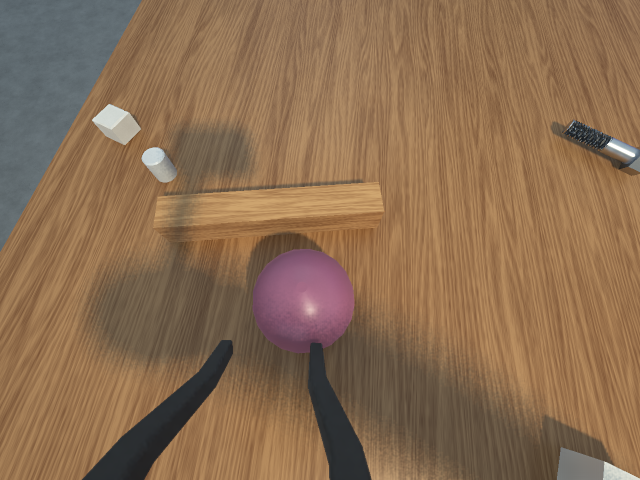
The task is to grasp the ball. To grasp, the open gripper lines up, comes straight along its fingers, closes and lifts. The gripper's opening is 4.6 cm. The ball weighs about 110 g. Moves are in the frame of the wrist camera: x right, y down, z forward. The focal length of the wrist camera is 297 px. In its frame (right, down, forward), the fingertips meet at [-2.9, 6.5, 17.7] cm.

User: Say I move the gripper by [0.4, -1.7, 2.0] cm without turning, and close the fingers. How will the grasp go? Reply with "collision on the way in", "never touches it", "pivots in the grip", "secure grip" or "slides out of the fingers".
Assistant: collision on the way in
